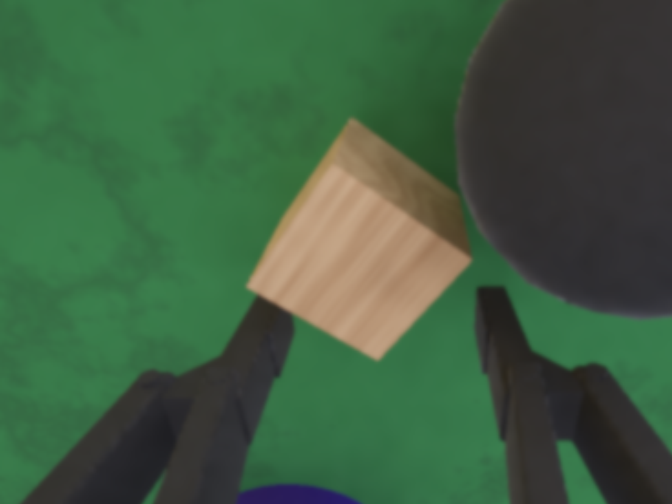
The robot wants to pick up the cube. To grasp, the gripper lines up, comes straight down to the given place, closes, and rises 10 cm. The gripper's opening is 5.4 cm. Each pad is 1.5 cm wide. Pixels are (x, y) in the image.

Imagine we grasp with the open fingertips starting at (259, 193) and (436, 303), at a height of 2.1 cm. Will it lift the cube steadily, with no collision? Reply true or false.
true
